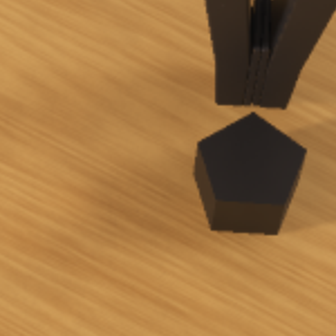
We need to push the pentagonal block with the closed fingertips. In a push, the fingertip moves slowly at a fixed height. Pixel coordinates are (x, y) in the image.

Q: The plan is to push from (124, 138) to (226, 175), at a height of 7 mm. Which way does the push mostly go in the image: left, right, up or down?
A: right

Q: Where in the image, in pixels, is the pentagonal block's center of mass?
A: (248, 177)

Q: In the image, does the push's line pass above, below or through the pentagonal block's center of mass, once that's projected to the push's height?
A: Through it

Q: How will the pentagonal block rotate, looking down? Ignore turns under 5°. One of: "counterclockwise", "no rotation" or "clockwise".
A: no rotation
